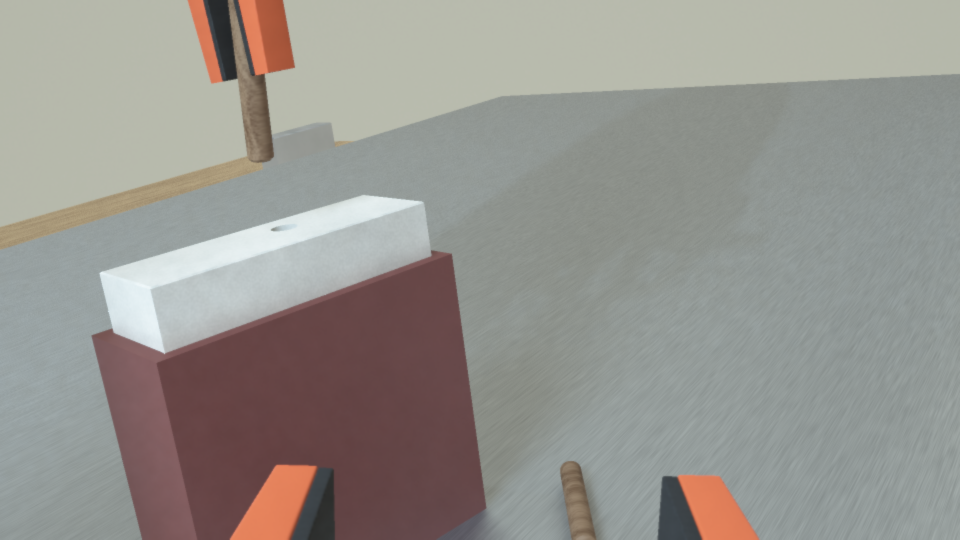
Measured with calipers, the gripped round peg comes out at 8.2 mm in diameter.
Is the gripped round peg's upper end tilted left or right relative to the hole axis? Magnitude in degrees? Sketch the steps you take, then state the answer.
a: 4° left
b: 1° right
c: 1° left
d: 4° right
Leading end at (261, 160)
20 mm back along its center line: (253, 96)
If it were straight, that would be at (249, 96)
The difference has a component of 4.3 px right
At about 3.35 px/mm, that's 4.3 / 3.35 = 1.3 mm
Its upper end leans asin(1.3 / 20) = 4° that way, so its leading end points left
So: d
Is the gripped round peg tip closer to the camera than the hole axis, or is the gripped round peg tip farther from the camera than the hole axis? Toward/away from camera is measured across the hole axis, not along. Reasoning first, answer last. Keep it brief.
Leading end at (261, 160), hole at (284, 227)
Gap along the axis ≈ 23.1 mm
Pushed straight in, it lands at (274, 231)
Its miss has a component of 2.3 px closer to the camera
Scale that way ≈ 0.67 px/mm
Offset = 2.3 / 0.67 = 3.4 mm
So: closer
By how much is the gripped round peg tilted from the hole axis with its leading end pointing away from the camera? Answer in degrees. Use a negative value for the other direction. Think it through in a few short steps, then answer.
If it were straight, the gripped round peg would be seen about 82° from end-on
It's seen about 77° from end-on
Its upper end leans 82 - 77 = 5° closer to the camera, so its leading end points farther from the camera
So: 5
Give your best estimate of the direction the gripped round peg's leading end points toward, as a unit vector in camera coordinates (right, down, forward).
[0.04, 0.94, 0.35]
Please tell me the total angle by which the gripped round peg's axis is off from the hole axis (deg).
6°
